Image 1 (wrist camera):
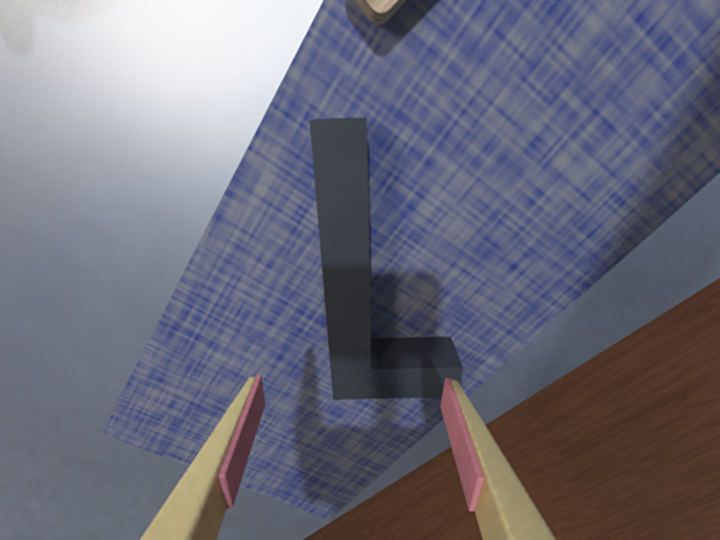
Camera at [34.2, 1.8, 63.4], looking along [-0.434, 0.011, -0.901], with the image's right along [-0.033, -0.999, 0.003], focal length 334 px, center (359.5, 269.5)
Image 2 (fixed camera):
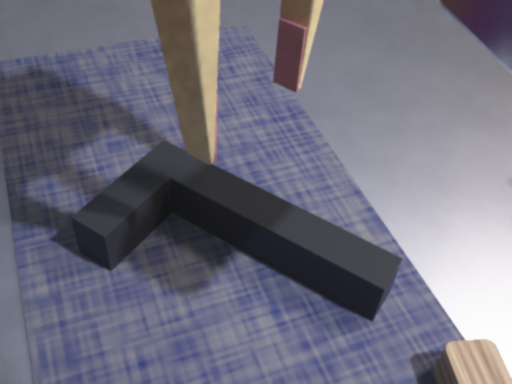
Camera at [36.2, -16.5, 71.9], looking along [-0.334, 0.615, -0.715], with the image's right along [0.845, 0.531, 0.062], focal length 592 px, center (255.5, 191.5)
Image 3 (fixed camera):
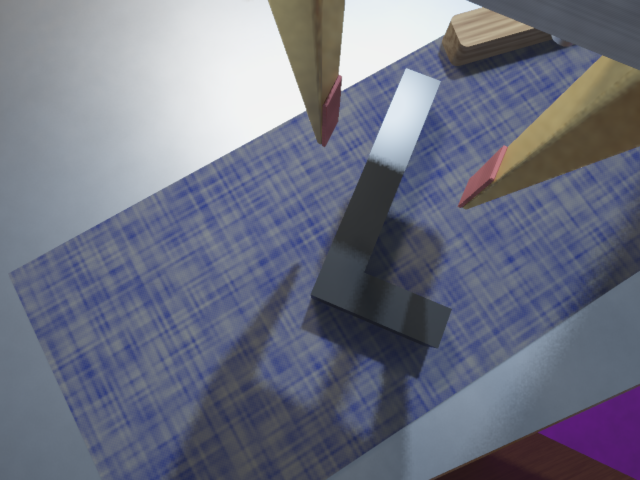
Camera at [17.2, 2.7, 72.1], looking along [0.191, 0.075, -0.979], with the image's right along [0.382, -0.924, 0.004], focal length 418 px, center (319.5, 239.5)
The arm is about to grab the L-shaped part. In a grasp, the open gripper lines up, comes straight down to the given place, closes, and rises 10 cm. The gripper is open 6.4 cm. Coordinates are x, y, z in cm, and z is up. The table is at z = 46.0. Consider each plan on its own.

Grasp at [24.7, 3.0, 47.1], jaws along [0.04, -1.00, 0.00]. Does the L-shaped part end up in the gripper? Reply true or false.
true

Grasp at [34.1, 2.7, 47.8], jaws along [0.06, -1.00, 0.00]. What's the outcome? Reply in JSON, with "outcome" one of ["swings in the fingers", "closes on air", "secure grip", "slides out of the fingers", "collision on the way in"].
{"outcome": "secure grip"}
